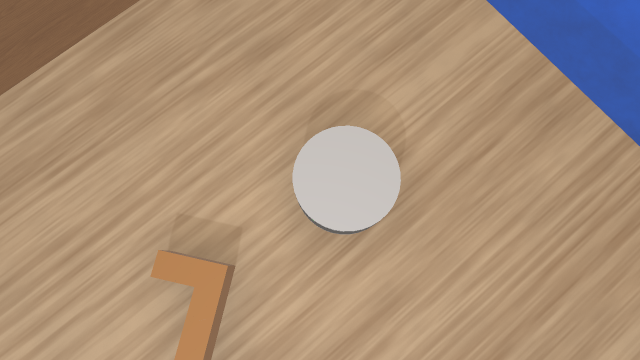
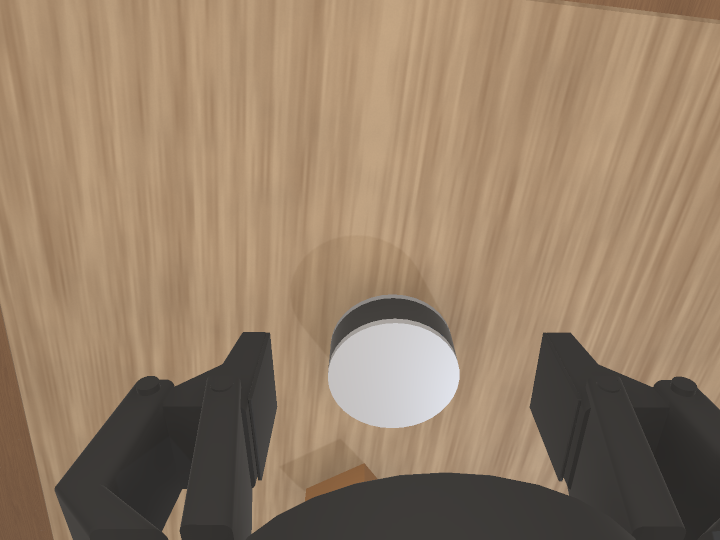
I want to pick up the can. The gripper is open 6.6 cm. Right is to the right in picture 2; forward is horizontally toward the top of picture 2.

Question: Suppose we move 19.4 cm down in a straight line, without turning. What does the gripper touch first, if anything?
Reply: Nothing
